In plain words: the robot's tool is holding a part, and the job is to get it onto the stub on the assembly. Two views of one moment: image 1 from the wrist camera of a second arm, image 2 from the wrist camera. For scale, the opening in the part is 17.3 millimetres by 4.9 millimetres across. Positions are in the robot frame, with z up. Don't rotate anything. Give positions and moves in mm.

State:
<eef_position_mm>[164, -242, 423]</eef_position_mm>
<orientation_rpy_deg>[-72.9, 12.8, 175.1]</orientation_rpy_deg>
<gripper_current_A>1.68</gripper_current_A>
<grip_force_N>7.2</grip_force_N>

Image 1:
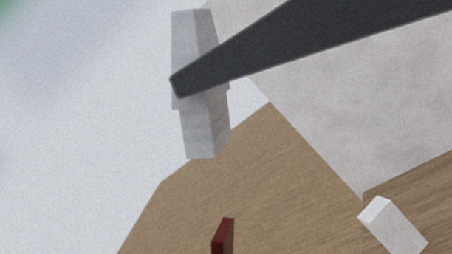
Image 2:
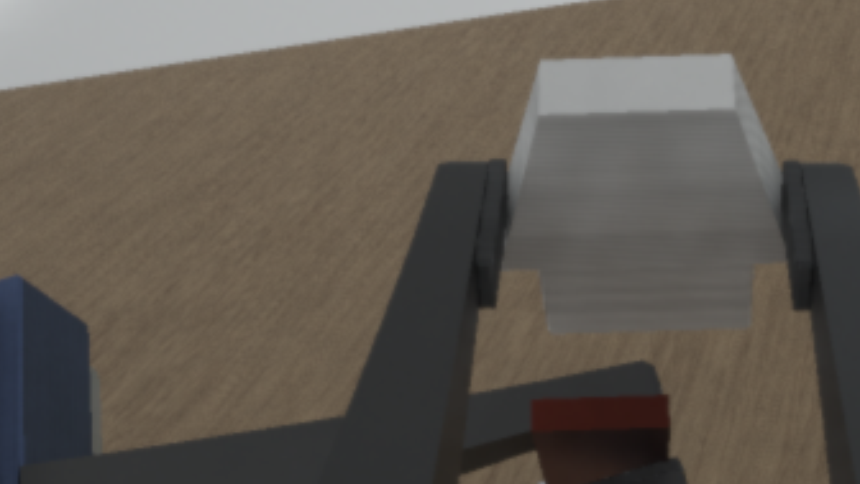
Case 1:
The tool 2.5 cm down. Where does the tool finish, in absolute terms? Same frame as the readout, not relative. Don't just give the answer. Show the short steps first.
Now at [164, -242, 423]
Move by [0, 0, -25]
x: 164 + 0 = 164
y: -242 + 0 = -242
z: 423 - 25 = 398
Final answer: [164, -242, 398]
